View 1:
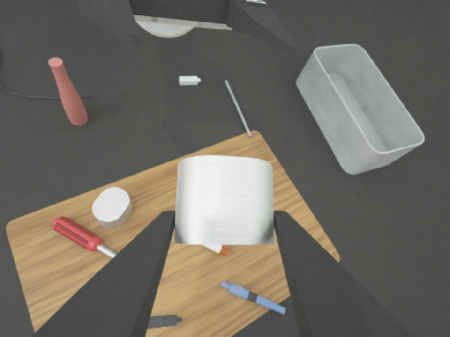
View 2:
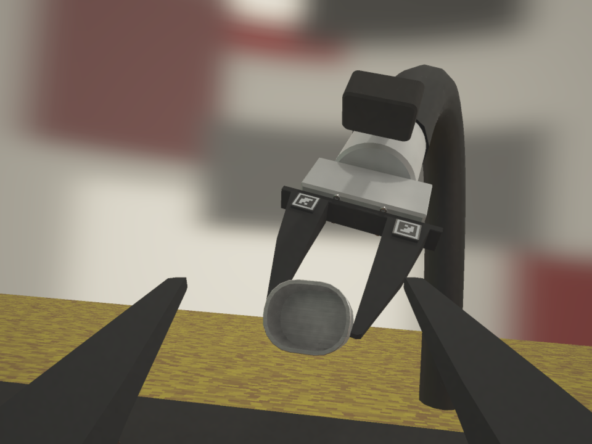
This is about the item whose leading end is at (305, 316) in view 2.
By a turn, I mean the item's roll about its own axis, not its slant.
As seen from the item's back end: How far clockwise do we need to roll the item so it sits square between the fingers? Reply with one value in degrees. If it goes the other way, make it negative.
-13
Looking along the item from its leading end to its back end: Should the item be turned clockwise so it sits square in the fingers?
Yes
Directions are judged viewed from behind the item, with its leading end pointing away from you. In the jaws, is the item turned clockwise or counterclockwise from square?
Clockwise
